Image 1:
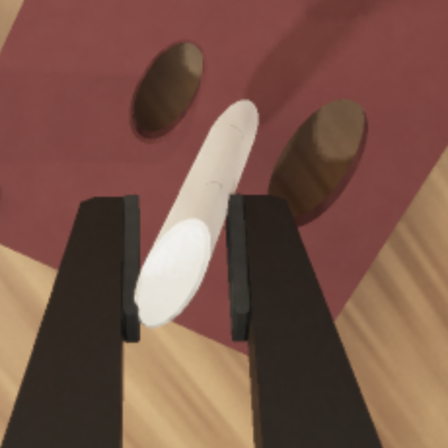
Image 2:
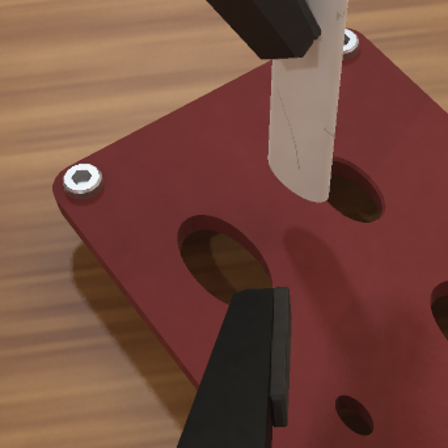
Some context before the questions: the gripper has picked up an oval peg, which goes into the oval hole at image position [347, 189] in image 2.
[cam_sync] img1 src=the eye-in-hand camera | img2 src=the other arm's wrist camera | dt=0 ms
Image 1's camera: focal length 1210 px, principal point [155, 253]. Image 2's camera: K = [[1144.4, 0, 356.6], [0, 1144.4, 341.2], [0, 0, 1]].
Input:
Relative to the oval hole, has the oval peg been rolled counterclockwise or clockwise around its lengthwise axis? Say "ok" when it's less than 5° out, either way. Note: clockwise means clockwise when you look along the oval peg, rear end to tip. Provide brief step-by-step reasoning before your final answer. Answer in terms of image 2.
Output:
Across its tip, its midline runs from [285, 184] to [310, 172]
Matched to the oval hole, that would run from [284, 184] to [310, 173]
So it's rolled about 2° counterclockwise
Answer: ok
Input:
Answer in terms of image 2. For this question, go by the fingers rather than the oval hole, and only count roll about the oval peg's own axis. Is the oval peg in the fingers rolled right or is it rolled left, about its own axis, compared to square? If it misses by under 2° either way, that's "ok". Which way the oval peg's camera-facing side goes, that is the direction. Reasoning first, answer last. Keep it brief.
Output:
Across its tip, its midline runs from [285, 184] to [310, 172]
Square in the fingers, that would run from [290, 187] to [305, 169]
So it's rolled about 26° left
Answer: Left
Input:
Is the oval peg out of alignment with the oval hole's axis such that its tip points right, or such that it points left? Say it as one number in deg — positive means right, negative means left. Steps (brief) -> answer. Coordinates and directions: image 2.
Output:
Tip at [297, 178]
30 mm back along its center line: [309, 22]
If it were straight, that would be at [284, 40]
The difference has a component of 25.5 px right
At about 6.97 px/mm, that's 25.5 / 6.97 = 3.7 mm
Its rear end leans asin(3.7 / 30) = 7° that way, so its tip points left
Answer: -7
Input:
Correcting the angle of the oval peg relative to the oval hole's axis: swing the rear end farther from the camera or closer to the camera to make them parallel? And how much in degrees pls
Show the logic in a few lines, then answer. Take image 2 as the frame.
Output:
Tip at [297, 178]
30 mm back along its center line: [309, 22]
If it were straight, that would be at [284, 40]
The difference has a component of 18.3 px farther from the camera
At about 4.86 px/mm, that's 18.3 / 4.86 = 3.8 mm
Its rear end leans asin(3.8 / 30) = 7° that way, so its tip points closer to the camera
Answer: 7° closer
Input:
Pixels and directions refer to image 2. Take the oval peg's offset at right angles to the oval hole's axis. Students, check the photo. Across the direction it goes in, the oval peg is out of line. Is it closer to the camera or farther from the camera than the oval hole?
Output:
Closer
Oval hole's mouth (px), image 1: [167, 92]
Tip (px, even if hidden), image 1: [228, 143]
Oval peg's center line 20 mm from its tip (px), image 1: [208, 189]
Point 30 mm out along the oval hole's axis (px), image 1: [167, 164]
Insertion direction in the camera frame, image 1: [0.01, -0.42, 0.91]
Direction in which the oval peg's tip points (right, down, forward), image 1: [0.18, -0.38, 0.91]
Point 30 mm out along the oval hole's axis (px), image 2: [342, 61]
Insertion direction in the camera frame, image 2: [0.02, 0.54, 0.84]
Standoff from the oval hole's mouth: 9.7 mm
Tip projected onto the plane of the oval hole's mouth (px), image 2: [301, 215]
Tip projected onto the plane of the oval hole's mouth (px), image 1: [225, 121]
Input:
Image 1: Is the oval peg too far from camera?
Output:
Yes
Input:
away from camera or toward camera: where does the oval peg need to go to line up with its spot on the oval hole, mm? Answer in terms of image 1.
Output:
toward camera, 5.0 mm
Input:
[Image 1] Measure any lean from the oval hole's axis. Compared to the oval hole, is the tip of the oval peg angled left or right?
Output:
Right.
